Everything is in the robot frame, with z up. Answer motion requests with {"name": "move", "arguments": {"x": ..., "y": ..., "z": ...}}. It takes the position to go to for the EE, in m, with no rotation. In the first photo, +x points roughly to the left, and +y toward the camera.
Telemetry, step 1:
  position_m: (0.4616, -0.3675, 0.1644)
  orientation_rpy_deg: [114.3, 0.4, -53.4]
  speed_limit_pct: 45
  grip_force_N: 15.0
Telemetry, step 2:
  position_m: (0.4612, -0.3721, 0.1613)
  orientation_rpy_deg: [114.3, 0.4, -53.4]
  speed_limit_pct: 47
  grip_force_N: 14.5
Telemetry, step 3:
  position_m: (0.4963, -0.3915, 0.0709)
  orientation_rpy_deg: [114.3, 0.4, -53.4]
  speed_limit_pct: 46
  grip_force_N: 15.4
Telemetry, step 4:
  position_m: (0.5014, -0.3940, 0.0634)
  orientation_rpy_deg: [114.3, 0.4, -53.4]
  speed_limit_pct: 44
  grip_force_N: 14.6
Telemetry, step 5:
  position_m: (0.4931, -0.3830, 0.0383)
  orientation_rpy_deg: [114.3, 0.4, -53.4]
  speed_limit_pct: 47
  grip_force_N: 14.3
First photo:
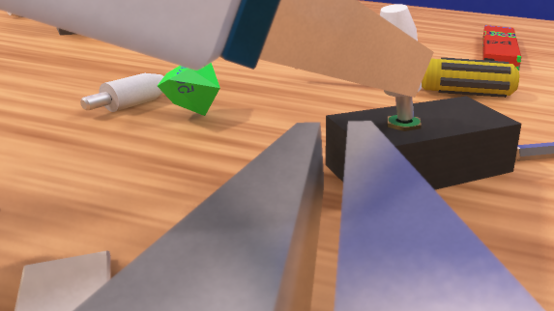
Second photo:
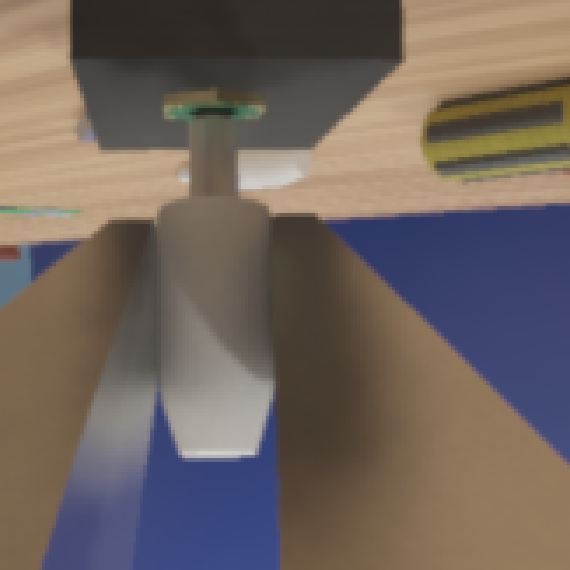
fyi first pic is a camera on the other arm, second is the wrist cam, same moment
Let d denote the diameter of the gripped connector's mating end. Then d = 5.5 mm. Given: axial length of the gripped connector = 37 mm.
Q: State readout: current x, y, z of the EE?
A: (0.4931, -0.3830, 0.0383)
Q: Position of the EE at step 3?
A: (0.4963, -0.3915, 0.0709)
